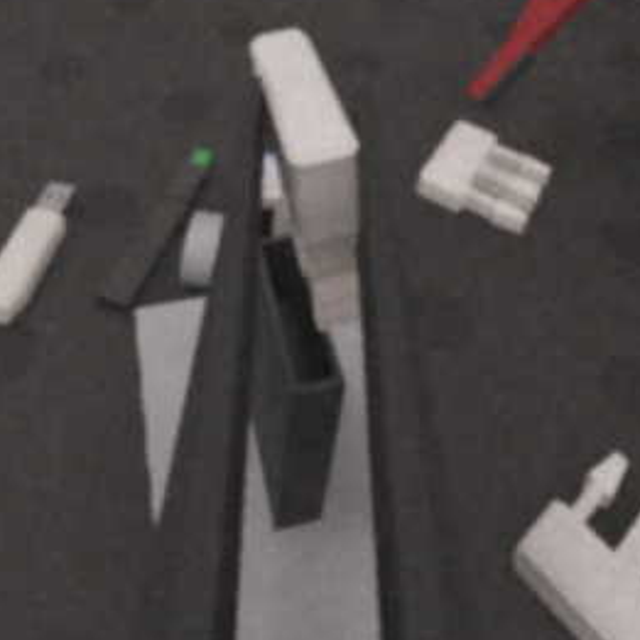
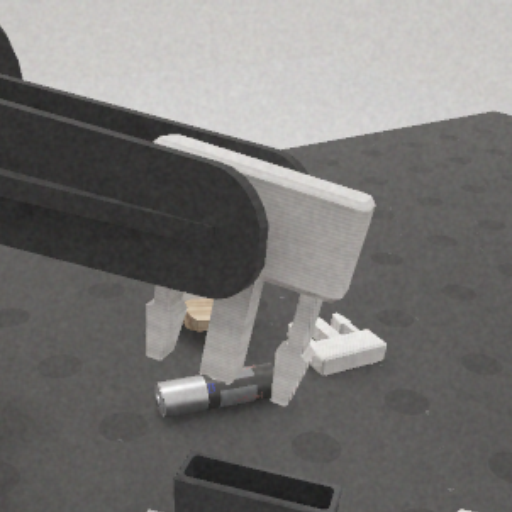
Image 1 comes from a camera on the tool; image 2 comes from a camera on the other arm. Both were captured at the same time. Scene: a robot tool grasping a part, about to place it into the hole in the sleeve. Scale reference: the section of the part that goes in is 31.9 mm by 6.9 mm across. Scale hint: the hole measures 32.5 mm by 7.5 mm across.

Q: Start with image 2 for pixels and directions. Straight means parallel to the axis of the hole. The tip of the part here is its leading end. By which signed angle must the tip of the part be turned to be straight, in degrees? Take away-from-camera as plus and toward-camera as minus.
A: +6°
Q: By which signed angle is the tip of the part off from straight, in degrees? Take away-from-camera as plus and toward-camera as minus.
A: -6°
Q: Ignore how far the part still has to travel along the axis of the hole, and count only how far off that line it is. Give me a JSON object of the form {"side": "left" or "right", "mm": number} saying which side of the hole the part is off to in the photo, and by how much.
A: {"side": "left", "mm": 9}
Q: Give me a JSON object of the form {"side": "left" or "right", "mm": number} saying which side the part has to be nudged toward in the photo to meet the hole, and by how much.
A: {"side": "right", "mm": 9}
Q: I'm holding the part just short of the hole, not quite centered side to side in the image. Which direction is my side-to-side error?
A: Leftward.
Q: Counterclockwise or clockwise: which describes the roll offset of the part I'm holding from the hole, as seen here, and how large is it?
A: Clockwise, 2°.
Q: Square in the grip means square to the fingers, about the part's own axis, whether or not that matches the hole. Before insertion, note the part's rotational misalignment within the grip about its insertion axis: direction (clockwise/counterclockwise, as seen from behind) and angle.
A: Counterclockwise, 13°
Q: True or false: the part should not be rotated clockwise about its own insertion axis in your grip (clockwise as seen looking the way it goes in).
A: False
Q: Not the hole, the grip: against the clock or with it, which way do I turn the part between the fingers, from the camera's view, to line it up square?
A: with
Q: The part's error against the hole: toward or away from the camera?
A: Away
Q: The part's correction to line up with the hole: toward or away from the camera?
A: Toward
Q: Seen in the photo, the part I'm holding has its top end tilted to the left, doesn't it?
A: No
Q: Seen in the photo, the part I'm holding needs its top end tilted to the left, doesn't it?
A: Yes
